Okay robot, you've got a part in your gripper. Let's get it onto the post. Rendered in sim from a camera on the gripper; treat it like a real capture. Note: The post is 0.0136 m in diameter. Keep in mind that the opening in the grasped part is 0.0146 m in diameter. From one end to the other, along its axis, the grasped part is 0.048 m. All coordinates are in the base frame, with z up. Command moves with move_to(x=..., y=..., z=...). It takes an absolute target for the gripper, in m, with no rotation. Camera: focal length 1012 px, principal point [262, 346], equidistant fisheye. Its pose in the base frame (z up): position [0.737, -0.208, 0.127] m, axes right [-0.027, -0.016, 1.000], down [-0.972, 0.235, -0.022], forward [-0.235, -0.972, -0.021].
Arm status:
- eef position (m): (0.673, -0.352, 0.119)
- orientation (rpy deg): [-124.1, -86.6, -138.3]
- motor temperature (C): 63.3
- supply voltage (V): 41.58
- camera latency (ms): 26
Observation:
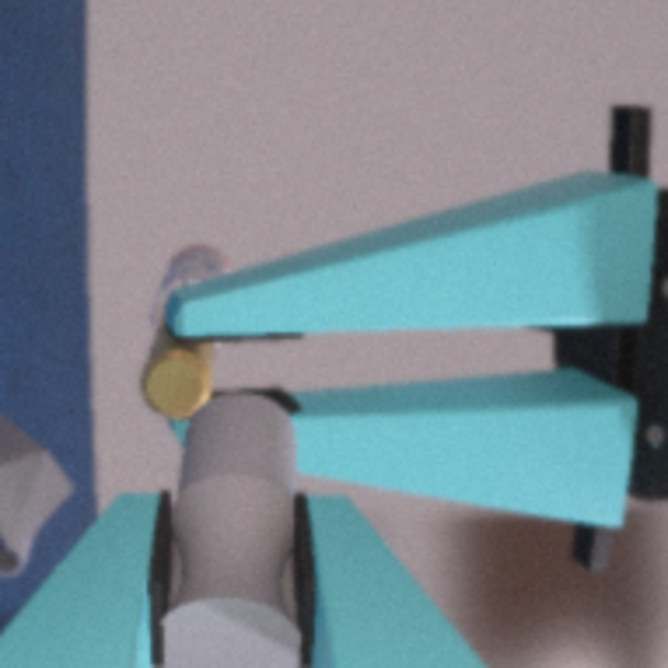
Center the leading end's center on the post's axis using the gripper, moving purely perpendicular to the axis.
move_to(x=0.678, y=-0.352, z=0.107)
